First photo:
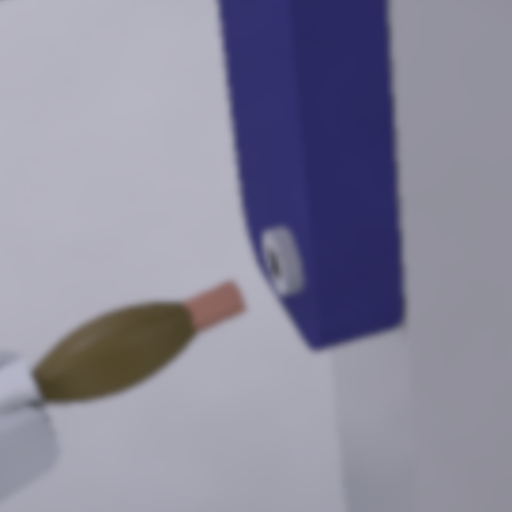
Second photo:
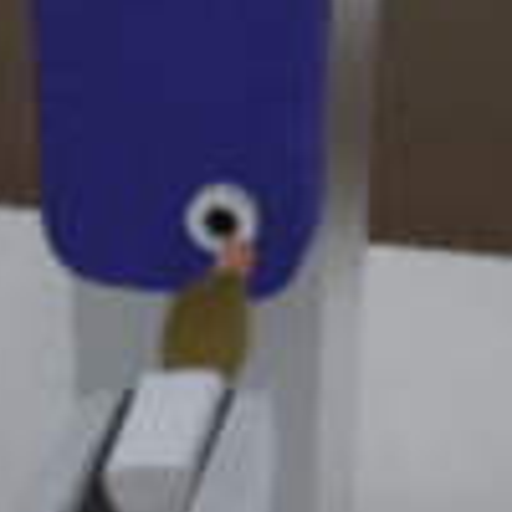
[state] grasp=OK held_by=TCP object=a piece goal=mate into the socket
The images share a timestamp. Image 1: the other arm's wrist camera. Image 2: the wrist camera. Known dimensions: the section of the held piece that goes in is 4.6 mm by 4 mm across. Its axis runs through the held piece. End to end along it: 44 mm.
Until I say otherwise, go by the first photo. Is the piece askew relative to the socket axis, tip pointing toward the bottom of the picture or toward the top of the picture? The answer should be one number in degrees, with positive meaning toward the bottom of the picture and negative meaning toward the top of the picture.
-9
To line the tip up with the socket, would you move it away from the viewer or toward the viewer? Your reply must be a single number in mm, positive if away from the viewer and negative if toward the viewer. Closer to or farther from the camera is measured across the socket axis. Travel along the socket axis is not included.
+2.5
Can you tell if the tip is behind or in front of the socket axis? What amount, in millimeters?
In front, 2.5 mm
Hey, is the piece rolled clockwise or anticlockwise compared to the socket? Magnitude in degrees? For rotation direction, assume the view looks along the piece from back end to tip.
Hard to tell from this view: probably between 6 degrees clockwise and 31 degrees anticlockwise. I'd look again from closer, or from another side.
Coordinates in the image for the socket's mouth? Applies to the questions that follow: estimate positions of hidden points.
(274, 263)
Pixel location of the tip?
(240, 295)
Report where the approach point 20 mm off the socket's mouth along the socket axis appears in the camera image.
(128, 303)
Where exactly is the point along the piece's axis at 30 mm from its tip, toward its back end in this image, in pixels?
(28, 392)
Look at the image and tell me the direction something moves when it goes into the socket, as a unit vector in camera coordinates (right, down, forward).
[0.91, -0.26, 0.32]
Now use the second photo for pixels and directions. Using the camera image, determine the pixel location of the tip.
(237, 251)
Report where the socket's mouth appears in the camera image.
(221, 222)
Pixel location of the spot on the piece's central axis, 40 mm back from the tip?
(161, 460)
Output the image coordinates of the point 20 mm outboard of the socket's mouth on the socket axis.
(177, 289)
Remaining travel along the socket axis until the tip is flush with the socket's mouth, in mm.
6.0 mm
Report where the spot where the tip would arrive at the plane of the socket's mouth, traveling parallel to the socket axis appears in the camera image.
(249, 232)
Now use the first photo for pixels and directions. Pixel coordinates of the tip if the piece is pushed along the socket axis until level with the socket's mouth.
(283, 283)
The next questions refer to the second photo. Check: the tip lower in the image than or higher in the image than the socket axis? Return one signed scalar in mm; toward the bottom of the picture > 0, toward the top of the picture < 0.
+1.3
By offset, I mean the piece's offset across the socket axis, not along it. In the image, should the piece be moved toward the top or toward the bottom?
Top
